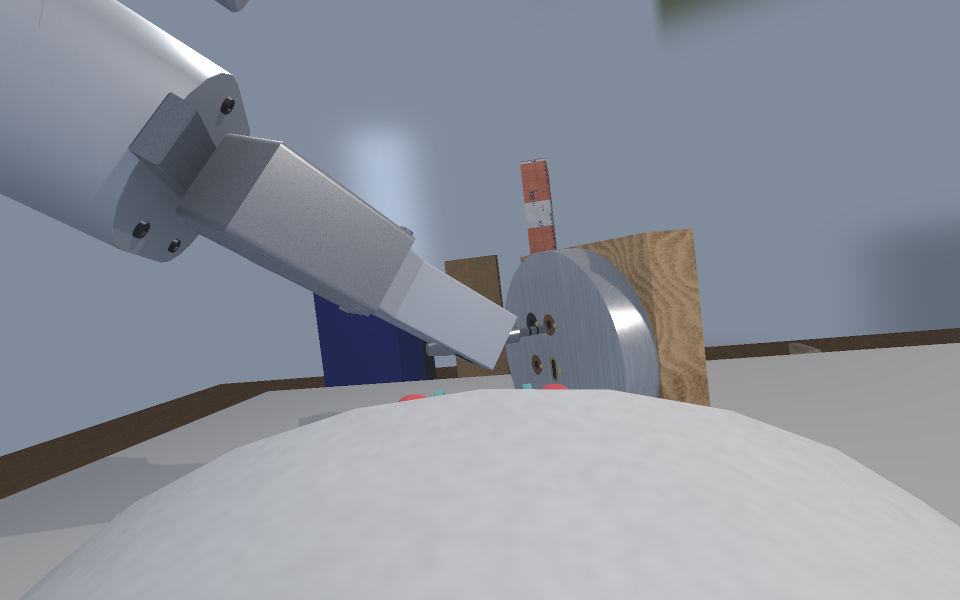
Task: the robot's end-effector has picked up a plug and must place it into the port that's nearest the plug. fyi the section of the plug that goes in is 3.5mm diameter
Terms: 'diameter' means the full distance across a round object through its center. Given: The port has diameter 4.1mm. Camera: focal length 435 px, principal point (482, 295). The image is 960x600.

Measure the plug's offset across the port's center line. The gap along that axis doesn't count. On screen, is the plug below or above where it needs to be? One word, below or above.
below
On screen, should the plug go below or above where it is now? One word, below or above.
above
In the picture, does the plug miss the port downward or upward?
It misses downward in the picture.
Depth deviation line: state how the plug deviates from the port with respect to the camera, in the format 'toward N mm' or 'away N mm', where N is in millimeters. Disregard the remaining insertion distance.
toward 4 mm
